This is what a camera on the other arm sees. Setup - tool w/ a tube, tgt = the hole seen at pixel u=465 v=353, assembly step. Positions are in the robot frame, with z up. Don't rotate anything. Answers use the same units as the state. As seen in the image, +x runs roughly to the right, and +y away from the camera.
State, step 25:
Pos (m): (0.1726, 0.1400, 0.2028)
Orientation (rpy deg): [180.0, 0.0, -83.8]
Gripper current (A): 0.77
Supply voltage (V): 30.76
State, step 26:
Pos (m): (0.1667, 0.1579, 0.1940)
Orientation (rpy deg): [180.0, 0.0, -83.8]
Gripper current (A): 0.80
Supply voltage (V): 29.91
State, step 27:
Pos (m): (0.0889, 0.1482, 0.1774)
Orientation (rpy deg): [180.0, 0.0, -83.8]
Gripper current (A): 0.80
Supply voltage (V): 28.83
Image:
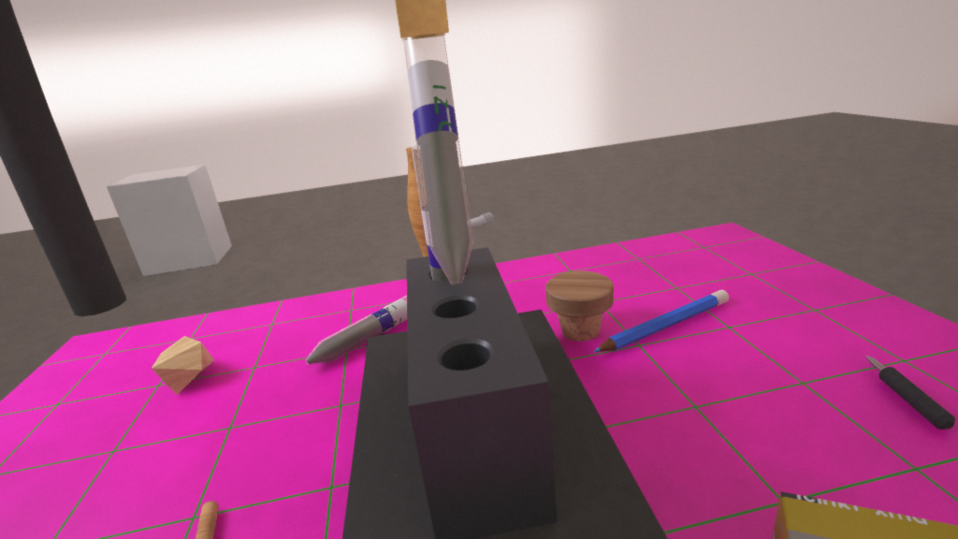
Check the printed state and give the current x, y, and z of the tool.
(0.0889, 0.1482, 0.1774)
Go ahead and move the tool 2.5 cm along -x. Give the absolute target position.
(0.0639, 0.1482, 0.1774)
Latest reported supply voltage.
28.83 V
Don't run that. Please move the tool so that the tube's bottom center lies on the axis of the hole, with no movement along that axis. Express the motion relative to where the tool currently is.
(0.0010, -0.0157, 0.0000)
